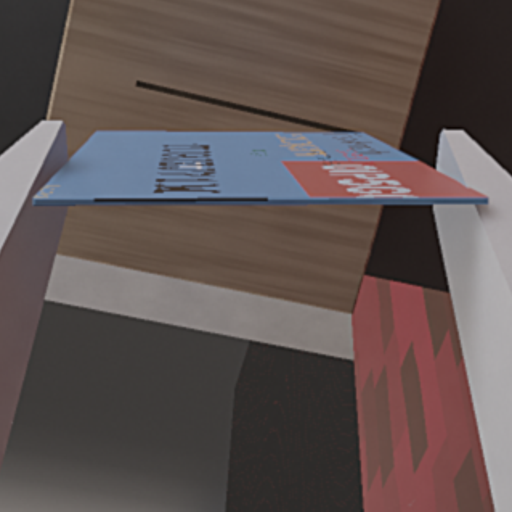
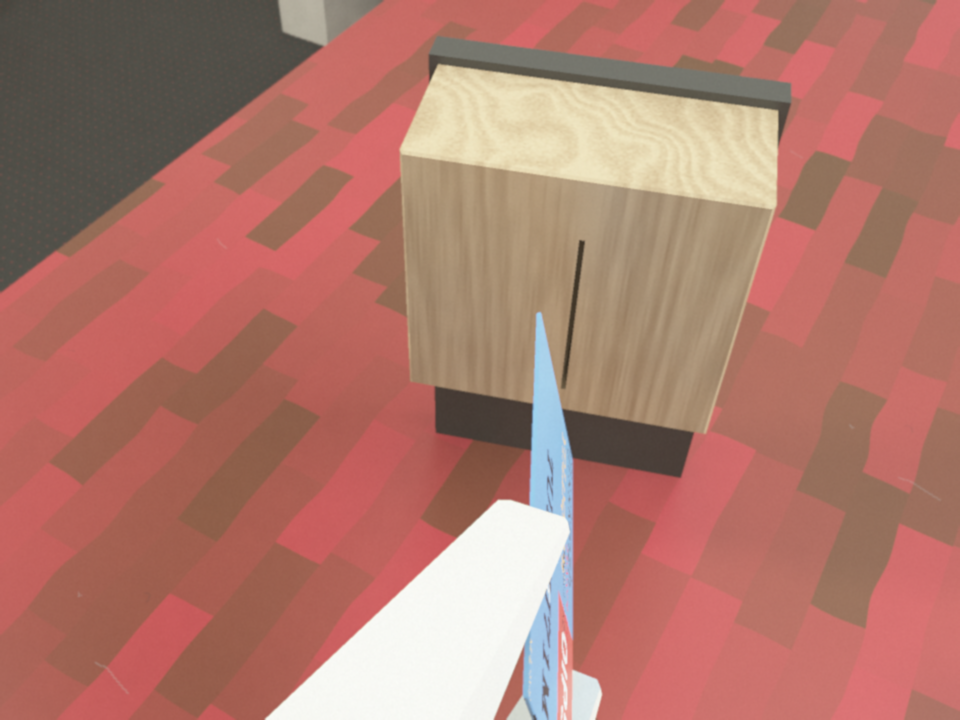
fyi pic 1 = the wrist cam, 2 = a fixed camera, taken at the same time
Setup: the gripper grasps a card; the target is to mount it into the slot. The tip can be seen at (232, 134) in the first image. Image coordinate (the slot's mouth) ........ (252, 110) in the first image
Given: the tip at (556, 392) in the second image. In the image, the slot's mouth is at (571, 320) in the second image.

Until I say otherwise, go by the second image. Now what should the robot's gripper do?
Swing the card's rear end 8° left, pivoting on its tip. Roll it 12° clockwise, as seen from its rear end. Move the card 5.1 mm to the far side. Then push it straight in.
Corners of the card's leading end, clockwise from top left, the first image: (104, 131), (357, 132), (357, 137), (104, 135)
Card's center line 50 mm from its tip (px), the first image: (248, 164)
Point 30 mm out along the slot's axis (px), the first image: (257, 141)
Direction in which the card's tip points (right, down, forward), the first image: [-0.14, -0.08, 0.99]
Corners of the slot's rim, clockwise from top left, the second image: (578, 242), (584, 243), (565, 387), (560, 386)
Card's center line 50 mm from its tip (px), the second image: (553, 581)
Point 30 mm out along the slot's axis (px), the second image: (553, 407)
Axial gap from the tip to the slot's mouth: 29.5 mm
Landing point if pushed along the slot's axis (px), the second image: (574, 306)
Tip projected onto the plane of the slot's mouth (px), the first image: (231, 104)
